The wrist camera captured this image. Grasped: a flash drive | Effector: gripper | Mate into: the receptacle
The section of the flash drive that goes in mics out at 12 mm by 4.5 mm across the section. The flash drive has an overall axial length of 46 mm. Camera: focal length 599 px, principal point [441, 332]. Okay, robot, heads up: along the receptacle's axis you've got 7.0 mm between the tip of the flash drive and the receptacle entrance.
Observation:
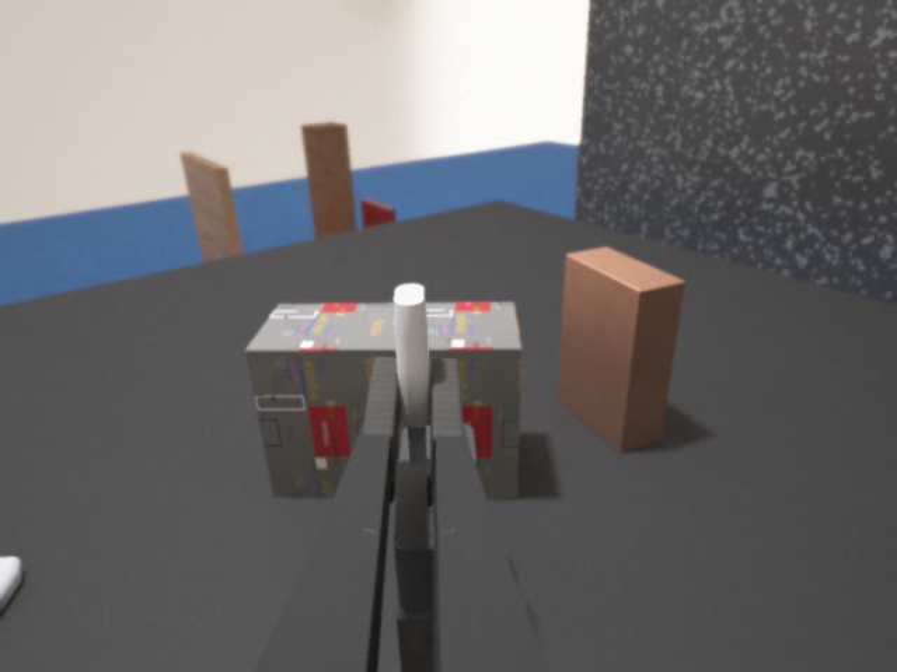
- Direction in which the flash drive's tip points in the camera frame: [0.03, 0.90, 0.43]
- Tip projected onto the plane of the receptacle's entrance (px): [419, 470]
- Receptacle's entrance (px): [437, 489]
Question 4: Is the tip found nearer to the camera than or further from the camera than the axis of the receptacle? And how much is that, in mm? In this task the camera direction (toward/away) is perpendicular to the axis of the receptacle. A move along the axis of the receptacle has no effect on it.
Further, 8.1 mm
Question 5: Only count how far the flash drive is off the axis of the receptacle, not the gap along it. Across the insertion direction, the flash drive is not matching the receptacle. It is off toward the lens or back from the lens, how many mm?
Back from the lens, 8.1 mm.
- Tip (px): [418, 450]
